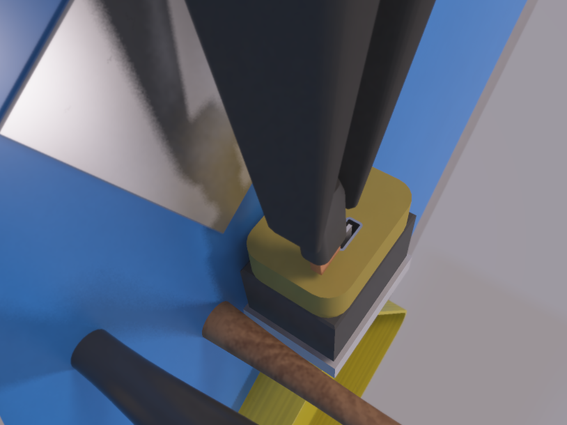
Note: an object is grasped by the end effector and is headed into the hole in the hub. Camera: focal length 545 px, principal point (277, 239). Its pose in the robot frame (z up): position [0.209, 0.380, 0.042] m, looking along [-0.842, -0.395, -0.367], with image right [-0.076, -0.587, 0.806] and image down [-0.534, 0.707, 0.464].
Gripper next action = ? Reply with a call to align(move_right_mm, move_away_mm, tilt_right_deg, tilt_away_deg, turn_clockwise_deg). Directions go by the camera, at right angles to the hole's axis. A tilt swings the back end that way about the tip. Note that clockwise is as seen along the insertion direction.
align(6.6, 13.1, 3, 5, 0)
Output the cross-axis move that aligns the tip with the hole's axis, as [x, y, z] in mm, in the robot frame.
[-0.1, -14.6, -1.1]
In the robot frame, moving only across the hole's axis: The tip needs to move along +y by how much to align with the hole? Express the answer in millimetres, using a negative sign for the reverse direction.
-14.6
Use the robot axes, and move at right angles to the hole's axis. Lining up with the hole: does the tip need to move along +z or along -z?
-z
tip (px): (325, 259)
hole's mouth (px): (345, 233)
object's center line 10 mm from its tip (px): (324, 245)
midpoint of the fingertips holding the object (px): (313, 218)
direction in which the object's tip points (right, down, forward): [0.13, 0.46, 0.88]
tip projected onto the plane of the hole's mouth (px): (325, 264)
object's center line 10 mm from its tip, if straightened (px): (325, 243)
